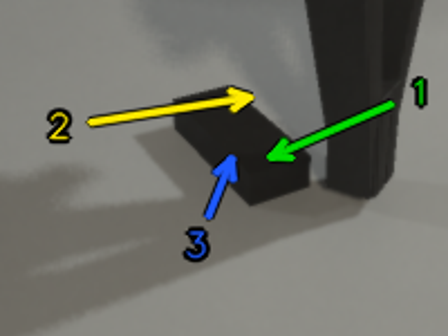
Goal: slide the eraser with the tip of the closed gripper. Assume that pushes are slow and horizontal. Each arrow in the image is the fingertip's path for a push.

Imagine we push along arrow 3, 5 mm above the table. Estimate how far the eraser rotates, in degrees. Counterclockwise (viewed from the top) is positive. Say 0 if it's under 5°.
31
